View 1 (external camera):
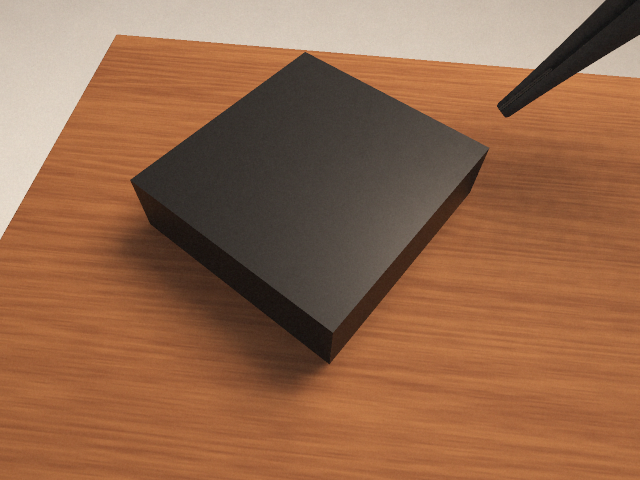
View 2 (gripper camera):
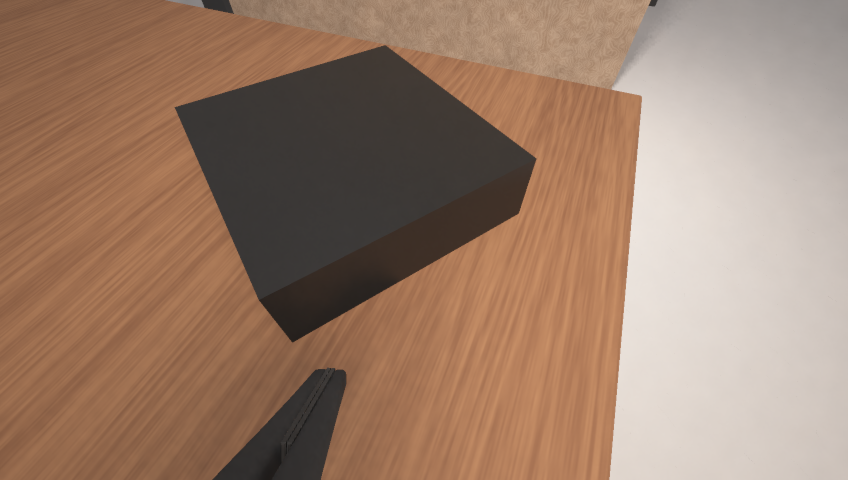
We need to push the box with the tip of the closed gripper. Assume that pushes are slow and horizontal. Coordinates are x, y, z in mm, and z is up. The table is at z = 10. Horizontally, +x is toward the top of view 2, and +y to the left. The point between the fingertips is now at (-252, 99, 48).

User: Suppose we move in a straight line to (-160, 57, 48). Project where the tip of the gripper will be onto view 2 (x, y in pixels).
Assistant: (444, 184)

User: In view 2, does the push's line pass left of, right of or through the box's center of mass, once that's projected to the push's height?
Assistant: Right of it

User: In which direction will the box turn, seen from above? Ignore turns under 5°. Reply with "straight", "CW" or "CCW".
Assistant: CCW
